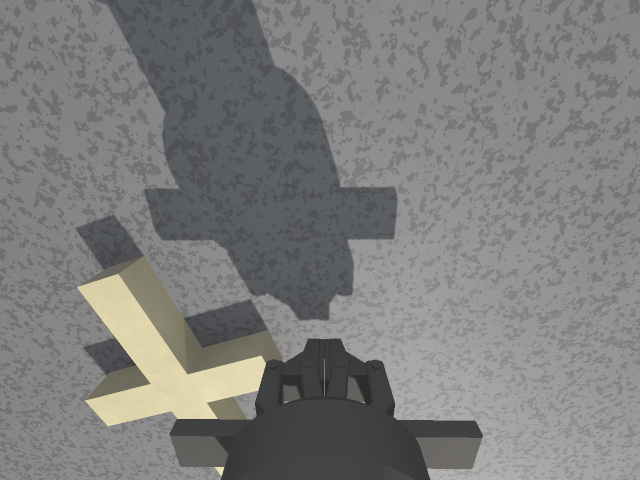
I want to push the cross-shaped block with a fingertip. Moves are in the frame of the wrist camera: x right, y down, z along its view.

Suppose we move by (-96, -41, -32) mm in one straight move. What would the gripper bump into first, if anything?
Nothing

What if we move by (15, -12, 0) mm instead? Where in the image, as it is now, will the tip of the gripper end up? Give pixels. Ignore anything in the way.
(352, 328)

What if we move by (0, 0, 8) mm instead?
(324, 345)

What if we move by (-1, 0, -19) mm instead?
(322, 367)
